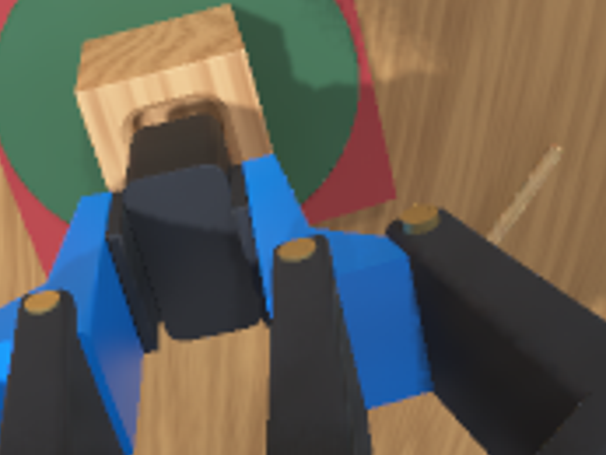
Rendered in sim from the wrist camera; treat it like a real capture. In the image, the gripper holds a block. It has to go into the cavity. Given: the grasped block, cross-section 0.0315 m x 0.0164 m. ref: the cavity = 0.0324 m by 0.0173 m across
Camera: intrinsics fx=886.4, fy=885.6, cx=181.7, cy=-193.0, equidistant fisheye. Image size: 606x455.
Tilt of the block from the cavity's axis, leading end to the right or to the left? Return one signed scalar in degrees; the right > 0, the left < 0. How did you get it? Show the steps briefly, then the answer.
Leading end at (193, 196)
20 mm back along its center line: (194, 248)
If it were straight, that would be at (200, 257)
The difference has a component of 4.8 px to the left
At about 6.26 px/mm, that's 4.8 / 6.26 = 0.8 mm
Its tail end leans asin(0.8 / 20) = 2° that way, so its leading end points to the right
Answer: 2
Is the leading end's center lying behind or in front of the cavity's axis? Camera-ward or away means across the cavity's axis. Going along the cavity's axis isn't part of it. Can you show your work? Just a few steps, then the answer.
Leading end at (193, 196), cavity at (192, 179)
Gap along the axis ≈ 11.1 mm
Pushed straight in, it lands at (189, 168)
Its miss has a component of 11.2 px toward the viewer
Scale that way ≈ 4.42 px/mm
Offset = 11.2 / 4.42 = 2.5 mm
Answer: in front
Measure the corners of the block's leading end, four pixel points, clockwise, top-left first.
(126, 130), (216, 109), (256, 257), (171, 276)
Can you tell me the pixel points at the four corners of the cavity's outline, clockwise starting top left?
(125, 119), (215, 96), (254, 233), (171, 254)
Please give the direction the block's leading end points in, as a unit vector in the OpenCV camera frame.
[0.00, 0.00, 1.00]
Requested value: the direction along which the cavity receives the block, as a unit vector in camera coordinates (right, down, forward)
[-0.05, -0.09, 0.99]
